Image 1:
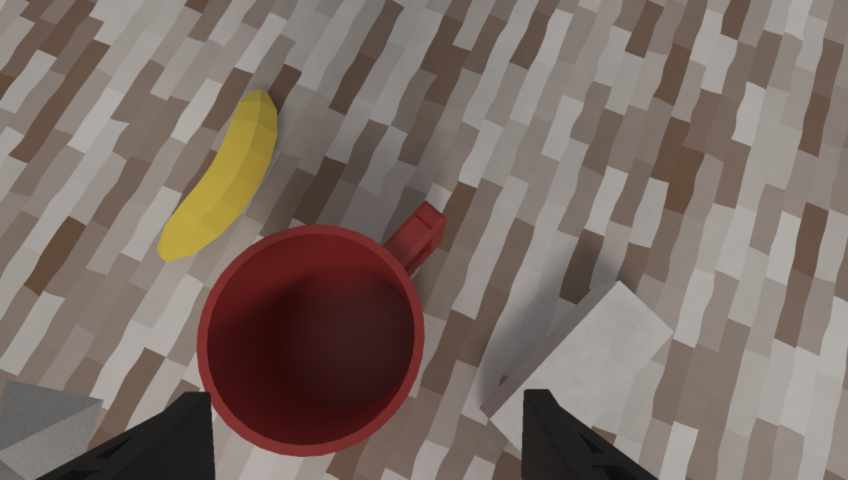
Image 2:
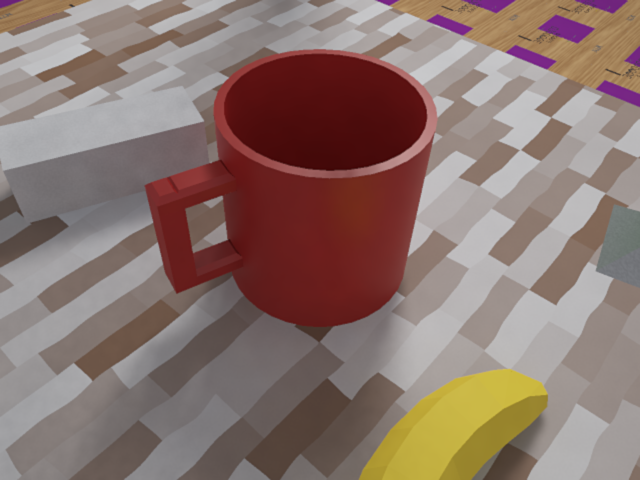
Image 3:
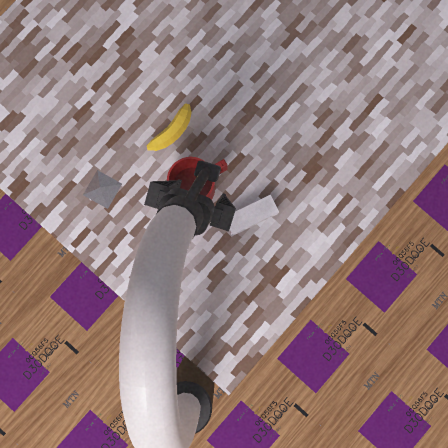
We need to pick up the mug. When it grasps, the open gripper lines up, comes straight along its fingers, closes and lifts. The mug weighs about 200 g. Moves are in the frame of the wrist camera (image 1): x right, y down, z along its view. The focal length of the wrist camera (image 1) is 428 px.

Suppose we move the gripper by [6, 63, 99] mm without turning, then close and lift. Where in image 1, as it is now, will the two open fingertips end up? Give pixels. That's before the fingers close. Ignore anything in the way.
[336, 475] and [484, 473]

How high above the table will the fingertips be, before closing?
23 mm

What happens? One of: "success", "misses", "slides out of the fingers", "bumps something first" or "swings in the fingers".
misses

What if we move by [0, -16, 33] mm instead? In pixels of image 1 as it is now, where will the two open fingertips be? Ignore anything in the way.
[269, 330] and [496, 329]

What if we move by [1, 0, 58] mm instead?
[299, 360] and [488, 359]

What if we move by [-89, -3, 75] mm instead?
[78, 340] and [249, 339]

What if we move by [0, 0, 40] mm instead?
[277, 378] and [492, 376]

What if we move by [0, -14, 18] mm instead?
[248, 350] and [505, 348]

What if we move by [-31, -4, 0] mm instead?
[68, 419] and [377, 416]

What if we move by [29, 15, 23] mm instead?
[366, 454] and [611, 452]
